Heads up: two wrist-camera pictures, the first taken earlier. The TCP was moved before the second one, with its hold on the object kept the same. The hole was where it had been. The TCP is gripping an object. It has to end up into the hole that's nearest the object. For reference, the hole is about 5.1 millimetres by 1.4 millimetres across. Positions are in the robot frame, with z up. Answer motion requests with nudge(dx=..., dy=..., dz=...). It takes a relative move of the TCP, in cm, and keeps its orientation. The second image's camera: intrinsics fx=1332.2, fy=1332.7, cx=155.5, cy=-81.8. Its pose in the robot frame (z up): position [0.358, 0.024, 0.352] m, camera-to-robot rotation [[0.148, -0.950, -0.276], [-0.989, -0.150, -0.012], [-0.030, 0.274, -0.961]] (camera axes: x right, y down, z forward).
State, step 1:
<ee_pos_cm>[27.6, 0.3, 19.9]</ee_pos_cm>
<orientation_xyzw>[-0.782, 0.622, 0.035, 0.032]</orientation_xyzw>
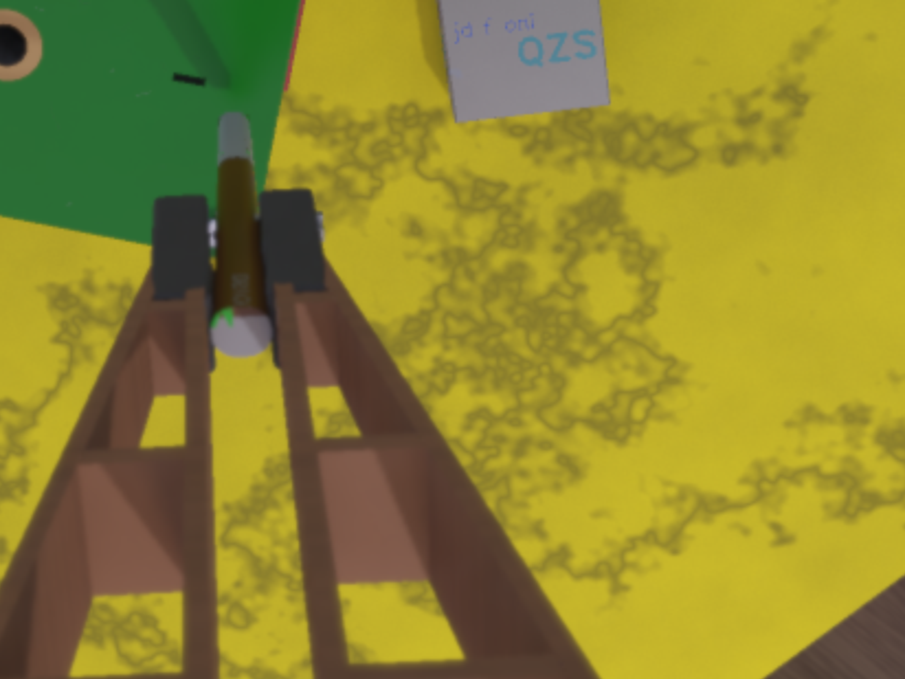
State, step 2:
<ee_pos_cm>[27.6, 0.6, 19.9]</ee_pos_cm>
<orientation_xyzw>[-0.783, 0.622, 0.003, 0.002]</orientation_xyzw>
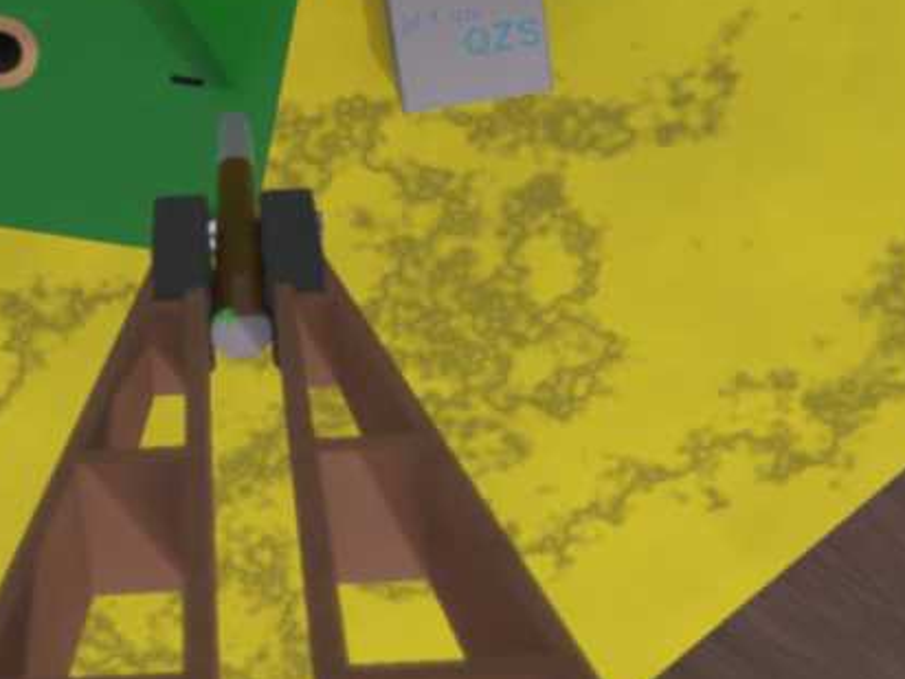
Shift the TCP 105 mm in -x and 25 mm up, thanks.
nudge(dx=-10.5, dy=0.0, dz=2.5)
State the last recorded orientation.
[-0.783, 0.622, 0.003, 0.002]
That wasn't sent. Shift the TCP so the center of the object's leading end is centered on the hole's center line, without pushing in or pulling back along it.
nudge(dx=0.3, dy=0.8, dz=0.0)
